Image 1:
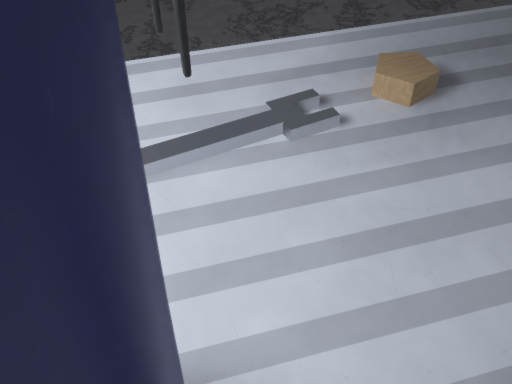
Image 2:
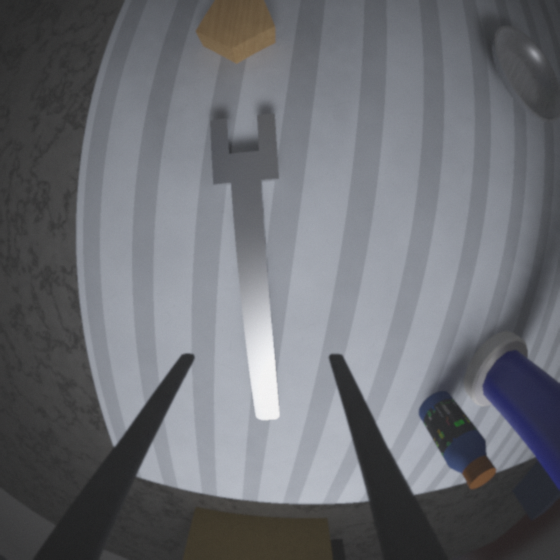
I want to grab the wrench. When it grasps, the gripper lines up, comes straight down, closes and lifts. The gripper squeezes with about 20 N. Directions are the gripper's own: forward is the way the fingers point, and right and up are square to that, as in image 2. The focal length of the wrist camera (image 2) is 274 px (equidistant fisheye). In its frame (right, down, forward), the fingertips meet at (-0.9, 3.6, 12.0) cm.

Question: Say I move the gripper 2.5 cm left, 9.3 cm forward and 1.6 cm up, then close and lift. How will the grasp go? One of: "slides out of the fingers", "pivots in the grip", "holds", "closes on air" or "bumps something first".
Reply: holds

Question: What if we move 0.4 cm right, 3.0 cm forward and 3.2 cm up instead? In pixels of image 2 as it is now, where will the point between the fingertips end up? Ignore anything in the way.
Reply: (270, 274)

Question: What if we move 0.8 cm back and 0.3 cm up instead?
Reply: (259, 362)

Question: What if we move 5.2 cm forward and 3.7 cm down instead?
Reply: (267, 365)

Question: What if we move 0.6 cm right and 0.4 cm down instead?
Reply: (274, 365)
